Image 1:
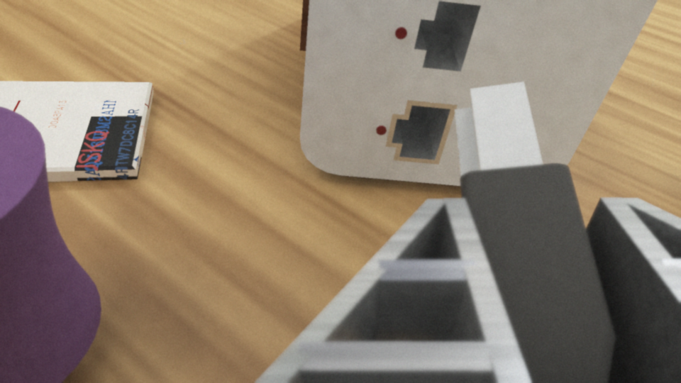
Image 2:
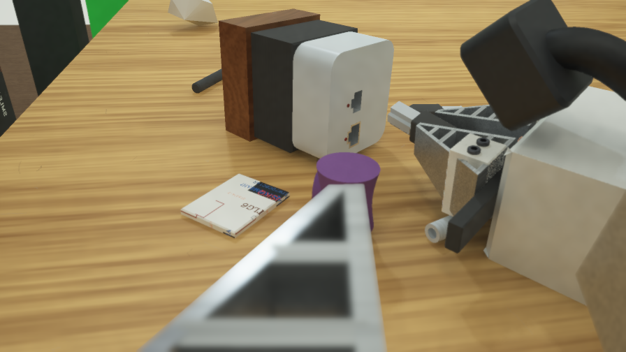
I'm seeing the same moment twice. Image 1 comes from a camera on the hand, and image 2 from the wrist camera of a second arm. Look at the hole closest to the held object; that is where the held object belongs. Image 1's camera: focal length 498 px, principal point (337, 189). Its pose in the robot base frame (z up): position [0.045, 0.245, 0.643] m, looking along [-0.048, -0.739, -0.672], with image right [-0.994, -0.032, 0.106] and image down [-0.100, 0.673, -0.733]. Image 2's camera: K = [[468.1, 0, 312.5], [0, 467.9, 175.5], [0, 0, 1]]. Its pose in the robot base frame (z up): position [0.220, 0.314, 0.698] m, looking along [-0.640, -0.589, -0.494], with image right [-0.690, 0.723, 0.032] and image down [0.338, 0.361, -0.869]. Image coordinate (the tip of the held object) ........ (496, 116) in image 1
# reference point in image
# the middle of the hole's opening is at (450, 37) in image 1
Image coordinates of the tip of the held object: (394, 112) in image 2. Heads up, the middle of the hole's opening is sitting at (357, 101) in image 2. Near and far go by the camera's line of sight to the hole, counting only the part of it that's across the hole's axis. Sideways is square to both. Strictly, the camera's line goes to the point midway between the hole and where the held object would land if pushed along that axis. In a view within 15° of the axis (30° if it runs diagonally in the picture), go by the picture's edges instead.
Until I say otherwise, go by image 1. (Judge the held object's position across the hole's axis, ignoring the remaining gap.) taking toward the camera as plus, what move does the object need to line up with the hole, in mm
+2.2 mm

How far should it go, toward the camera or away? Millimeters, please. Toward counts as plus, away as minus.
+2.2 mm

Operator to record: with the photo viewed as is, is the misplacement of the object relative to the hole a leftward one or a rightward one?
Rightward

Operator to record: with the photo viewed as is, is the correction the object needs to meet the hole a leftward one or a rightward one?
Leftward

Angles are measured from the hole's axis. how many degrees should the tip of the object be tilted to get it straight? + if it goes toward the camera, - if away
-7°

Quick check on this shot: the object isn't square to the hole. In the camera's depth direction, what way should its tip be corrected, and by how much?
Away from the camera, 7°

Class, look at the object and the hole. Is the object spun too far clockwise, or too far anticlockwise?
anticlockwise

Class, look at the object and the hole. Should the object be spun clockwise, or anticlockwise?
clockwise

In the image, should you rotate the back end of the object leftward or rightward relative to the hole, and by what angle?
Rightward, 8°
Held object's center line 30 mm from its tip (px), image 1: (531, 324)
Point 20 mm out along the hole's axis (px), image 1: (472, 102)
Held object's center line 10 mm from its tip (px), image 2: (409, 120)
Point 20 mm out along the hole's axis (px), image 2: (387, 111)
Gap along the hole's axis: 22.0 mm
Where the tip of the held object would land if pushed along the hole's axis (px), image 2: (360, 101)
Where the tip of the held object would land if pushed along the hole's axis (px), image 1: (467, 43)
